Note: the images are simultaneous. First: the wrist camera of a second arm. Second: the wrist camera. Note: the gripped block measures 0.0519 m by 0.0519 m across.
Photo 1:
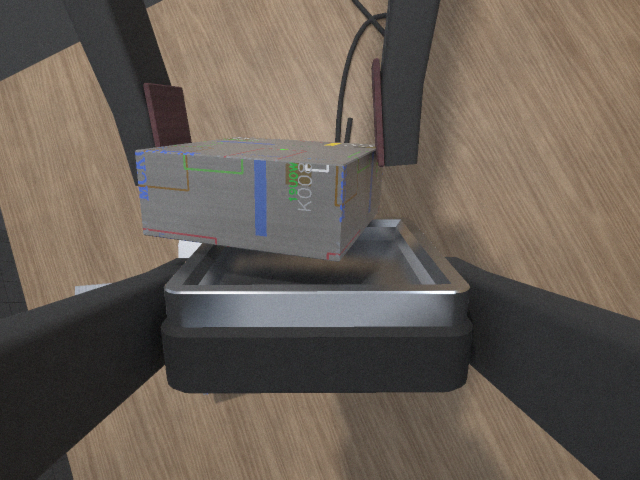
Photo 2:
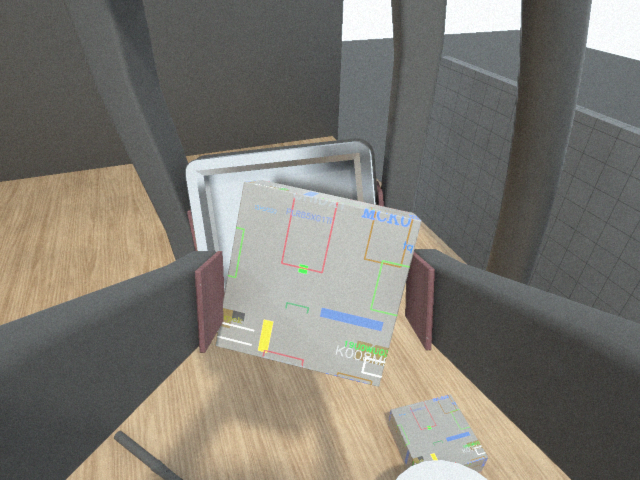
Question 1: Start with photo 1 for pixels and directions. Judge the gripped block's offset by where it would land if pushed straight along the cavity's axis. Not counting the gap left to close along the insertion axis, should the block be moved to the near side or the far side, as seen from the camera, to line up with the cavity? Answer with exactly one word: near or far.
near

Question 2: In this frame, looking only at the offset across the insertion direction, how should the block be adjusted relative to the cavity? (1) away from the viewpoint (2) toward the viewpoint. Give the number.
2

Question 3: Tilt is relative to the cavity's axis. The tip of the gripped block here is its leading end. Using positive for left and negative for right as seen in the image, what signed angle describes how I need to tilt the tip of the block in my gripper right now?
-2°

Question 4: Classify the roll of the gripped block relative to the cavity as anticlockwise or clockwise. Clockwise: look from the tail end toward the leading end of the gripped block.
Clockwise

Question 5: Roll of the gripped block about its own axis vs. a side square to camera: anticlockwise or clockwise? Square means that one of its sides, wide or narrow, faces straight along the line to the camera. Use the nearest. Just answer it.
Clockwise

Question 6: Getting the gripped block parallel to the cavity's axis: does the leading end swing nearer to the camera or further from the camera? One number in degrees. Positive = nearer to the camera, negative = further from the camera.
+1

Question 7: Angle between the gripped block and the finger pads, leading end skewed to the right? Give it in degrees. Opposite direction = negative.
-7

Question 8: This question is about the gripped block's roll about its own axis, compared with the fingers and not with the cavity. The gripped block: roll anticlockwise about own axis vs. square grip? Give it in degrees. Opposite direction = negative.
-12

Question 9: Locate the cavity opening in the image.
[317, 244]

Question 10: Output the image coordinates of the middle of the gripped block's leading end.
[277, 221]

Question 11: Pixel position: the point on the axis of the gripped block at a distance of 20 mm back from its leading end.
[276, 152]

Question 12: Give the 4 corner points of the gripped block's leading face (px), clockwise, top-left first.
[143, 235], [239, 196], [379, 210], [339, 262]

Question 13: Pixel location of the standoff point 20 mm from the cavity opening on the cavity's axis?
[317, 171]

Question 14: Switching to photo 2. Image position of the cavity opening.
[285, 243]

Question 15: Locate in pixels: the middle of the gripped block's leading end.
[320, 269]

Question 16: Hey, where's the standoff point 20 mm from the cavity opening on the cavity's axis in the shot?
[275, 256]

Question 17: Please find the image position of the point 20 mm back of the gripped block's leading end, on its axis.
[313, 285]

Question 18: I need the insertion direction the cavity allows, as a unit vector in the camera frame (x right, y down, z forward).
[0.08, -0.18, 0.98]

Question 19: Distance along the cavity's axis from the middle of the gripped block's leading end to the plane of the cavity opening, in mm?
4.2 mm

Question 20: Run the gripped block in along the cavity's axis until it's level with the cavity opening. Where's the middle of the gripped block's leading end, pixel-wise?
[321, 267]

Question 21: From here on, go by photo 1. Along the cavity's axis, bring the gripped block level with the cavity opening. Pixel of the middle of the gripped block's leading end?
[277, 235]

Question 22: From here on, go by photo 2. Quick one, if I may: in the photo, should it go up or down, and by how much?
Up, 8.2 mm

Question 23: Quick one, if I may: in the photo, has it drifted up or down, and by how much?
Down, 8.2 mm
